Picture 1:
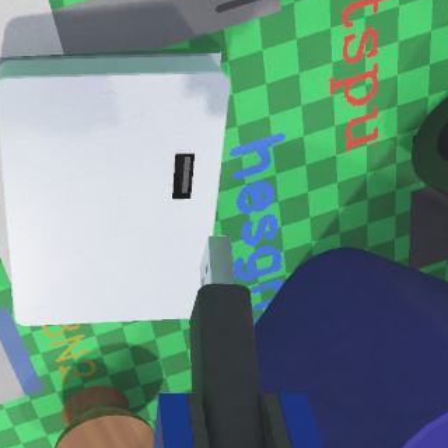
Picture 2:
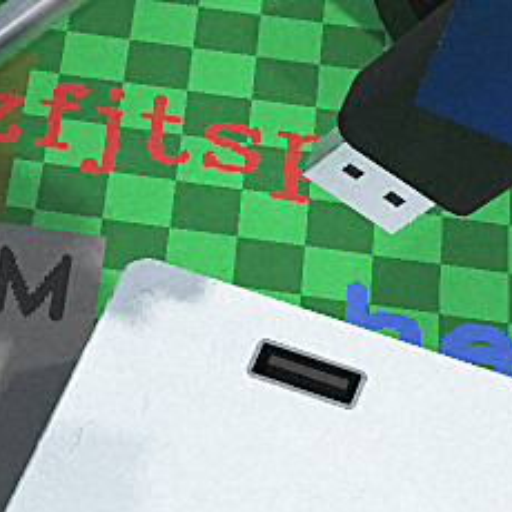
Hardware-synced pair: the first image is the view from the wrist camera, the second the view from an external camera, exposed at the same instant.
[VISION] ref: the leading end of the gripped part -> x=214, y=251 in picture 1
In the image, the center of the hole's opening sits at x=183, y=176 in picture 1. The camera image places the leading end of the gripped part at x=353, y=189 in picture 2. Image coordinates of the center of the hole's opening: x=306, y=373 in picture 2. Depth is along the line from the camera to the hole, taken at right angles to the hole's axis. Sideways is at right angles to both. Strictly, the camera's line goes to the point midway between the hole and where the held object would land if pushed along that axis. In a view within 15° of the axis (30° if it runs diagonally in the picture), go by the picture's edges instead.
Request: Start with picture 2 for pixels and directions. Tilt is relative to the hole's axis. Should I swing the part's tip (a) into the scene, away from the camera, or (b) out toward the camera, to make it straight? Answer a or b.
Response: b
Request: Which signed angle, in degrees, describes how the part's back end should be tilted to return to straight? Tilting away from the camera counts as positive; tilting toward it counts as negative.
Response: +11°
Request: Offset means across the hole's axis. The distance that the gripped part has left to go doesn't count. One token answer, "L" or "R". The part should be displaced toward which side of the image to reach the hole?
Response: L
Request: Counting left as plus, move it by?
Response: 0.9 mm
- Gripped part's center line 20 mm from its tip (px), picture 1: x=220, y=343
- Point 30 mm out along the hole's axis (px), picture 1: x=210, y=238
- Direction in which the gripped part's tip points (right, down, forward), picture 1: [0.04, -0.85, 0.52]
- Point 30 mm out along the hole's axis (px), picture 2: x=340, y=209
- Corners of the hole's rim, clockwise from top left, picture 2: x=264, y=342, x=362, y=375, x=350, y=405, x=250, y=372
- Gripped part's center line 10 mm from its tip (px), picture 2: x=402, y=152
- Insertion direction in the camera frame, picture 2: [-0.02, 0.53, 0.85]
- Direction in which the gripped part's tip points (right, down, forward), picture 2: [-0.38, 0.24, 0.89]
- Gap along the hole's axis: 33.7 mm
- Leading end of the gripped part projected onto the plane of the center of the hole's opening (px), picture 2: x=314, y=375
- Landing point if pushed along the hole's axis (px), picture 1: x=183, y=179
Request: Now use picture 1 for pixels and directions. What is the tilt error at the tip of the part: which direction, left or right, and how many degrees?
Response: Right, 17°
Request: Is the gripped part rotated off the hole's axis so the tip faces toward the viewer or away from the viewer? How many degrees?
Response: Toward, 21 deg
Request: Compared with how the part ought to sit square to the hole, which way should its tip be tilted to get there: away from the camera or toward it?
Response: Away from the camera
